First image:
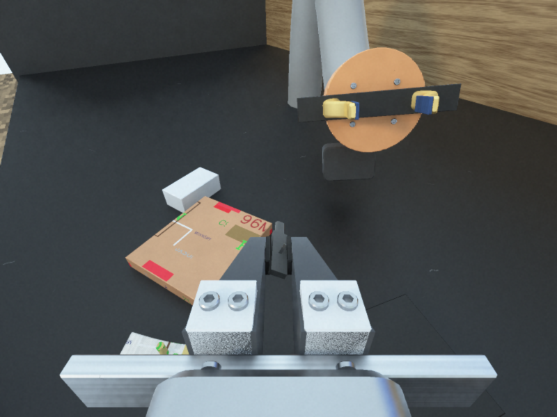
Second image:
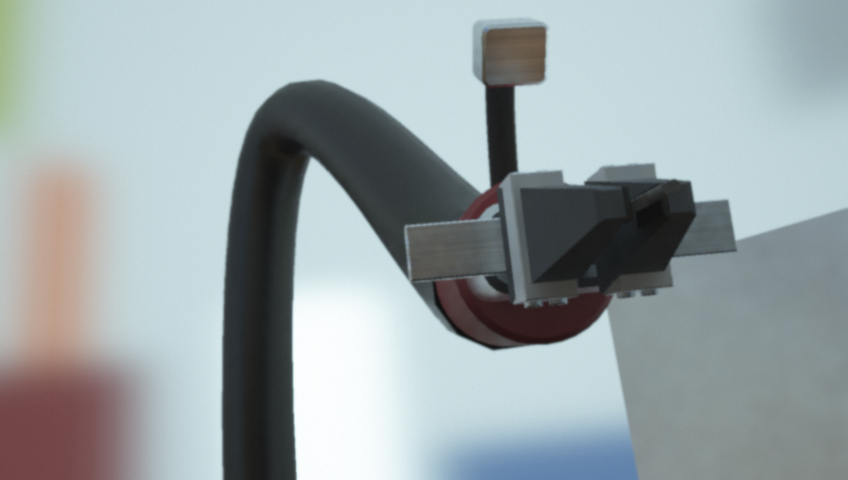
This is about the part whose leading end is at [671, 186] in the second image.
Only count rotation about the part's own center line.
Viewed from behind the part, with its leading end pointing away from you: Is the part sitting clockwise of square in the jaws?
Yes
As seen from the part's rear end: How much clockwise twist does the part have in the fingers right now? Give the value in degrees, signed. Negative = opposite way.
24
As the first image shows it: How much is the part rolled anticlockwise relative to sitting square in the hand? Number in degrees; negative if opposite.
-24
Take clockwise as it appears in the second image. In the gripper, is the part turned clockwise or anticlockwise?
Anticlockwise
